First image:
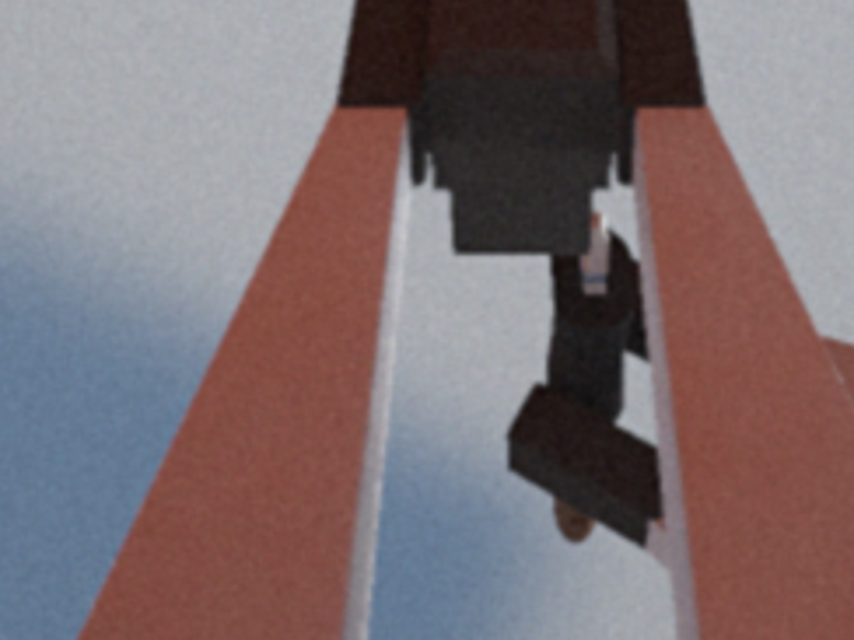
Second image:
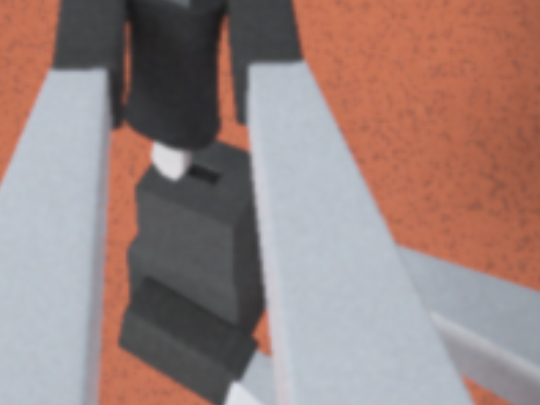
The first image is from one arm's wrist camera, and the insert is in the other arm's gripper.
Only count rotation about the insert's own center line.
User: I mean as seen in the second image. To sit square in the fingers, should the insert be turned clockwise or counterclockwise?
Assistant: Counterclockwise

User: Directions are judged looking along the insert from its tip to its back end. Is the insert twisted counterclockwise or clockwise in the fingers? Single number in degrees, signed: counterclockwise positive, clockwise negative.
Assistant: 31.5

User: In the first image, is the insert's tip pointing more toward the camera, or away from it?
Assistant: Toward

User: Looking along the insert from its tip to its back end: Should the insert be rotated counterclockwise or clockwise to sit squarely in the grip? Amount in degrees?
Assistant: Clockwise, 31.5 degrees
